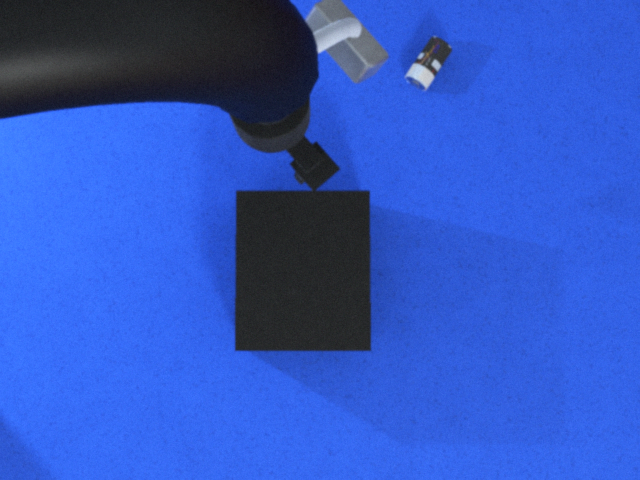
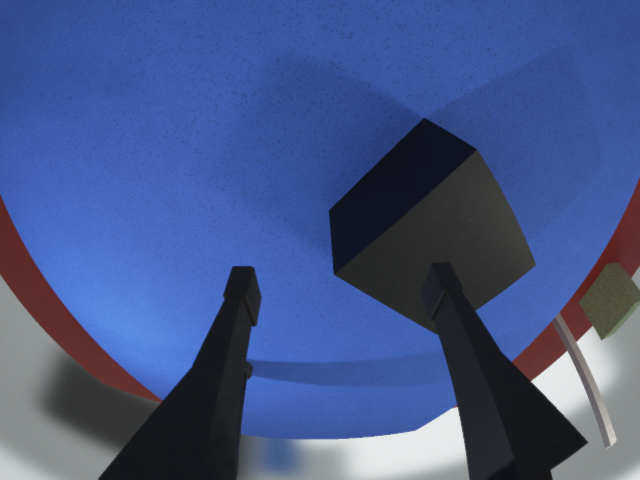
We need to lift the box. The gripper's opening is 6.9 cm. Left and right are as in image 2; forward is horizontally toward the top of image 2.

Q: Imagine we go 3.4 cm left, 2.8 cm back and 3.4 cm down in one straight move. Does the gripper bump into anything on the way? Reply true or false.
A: false
